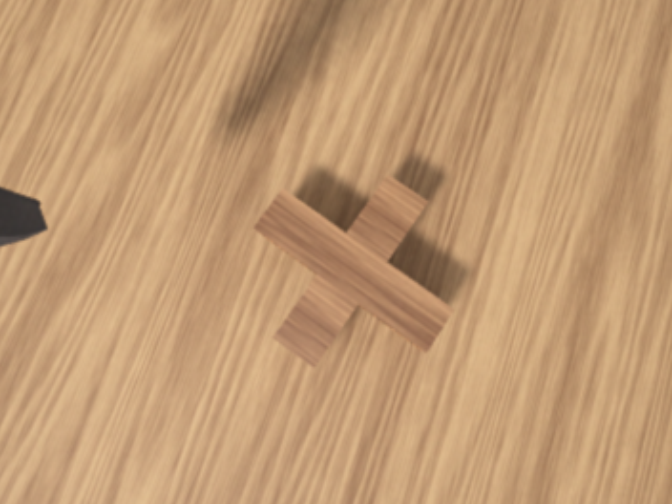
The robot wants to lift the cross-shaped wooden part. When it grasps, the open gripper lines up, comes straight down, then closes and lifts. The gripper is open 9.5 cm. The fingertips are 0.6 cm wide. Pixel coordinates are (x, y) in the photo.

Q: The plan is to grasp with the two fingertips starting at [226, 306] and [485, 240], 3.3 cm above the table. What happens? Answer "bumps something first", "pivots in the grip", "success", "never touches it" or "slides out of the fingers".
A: never touches it
